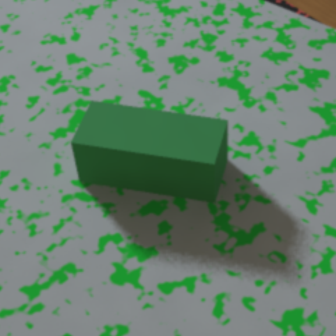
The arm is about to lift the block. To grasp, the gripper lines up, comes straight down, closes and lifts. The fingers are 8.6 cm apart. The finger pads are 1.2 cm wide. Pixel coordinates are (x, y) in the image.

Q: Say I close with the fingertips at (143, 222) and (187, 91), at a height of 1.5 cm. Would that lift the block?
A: Yes.
